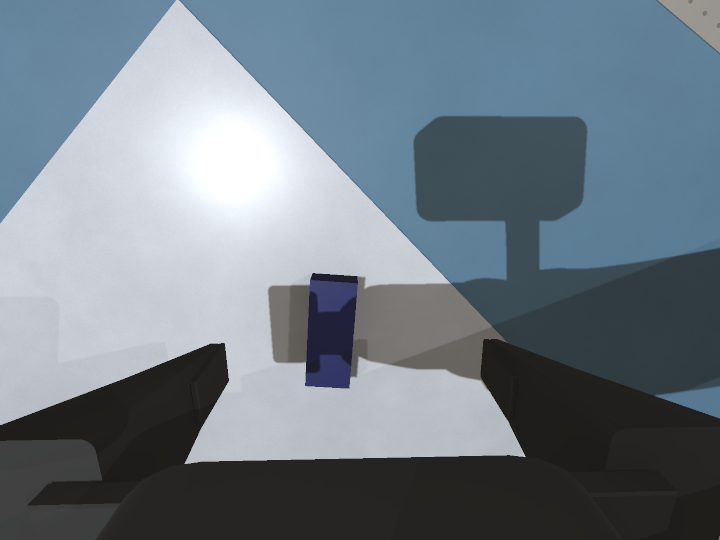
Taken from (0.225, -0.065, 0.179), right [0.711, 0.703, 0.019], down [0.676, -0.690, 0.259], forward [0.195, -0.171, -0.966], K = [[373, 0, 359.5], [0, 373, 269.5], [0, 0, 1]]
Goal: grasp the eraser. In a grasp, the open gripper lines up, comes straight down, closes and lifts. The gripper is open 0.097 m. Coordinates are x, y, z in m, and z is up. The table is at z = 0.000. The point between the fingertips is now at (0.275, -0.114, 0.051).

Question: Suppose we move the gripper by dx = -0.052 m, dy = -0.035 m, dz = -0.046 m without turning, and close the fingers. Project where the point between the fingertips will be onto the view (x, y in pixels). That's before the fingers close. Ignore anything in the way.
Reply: (229, 293)

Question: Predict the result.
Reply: A finger hits the eraser on the way in.

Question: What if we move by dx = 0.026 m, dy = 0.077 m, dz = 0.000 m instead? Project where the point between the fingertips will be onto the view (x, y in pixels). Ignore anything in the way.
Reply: (557, 266)
